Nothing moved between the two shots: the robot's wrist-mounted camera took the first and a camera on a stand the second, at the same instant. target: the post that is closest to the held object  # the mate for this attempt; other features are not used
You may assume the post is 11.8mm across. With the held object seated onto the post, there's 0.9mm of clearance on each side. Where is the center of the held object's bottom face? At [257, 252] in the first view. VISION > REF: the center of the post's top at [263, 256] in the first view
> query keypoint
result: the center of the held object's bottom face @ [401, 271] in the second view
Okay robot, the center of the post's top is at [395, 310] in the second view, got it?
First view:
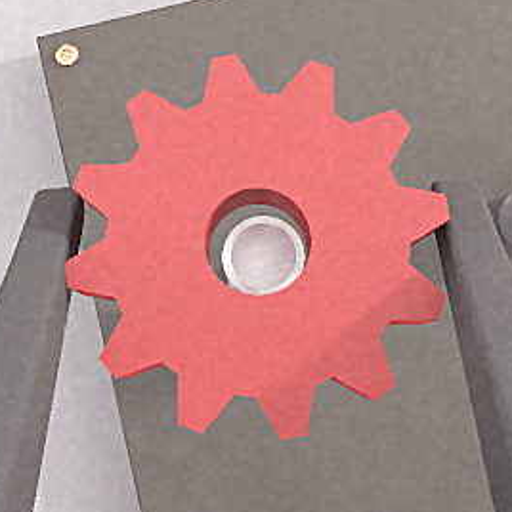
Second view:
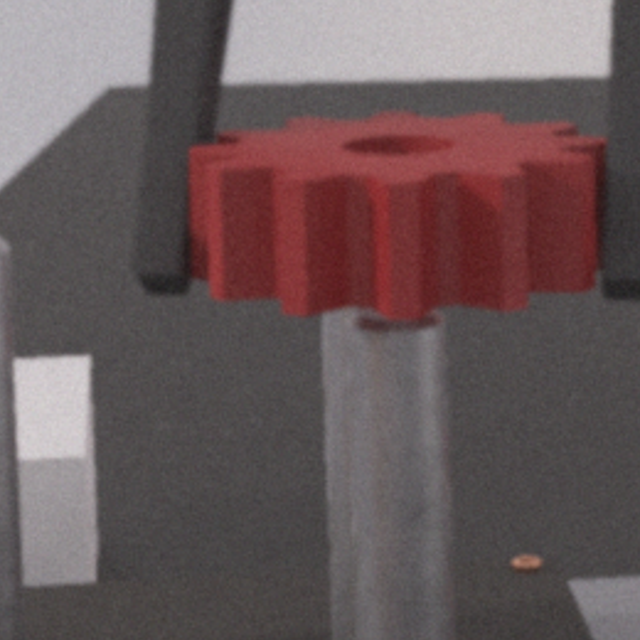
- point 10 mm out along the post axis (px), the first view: [264, 248]
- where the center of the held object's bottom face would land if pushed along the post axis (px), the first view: [257, 255]

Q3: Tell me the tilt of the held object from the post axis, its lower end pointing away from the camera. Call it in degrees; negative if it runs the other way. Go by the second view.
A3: 0

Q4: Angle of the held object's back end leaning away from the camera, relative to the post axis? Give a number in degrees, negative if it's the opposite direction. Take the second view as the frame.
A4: 0
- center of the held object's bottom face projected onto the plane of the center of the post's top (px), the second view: [402, 310]

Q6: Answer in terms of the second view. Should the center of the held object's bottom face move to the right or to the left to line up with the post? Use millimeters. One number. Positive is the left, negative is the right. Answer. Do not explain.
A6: 0.8
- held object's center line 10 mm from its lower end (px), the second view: [399, 188]
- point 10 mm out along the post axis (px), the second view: [392, 227]
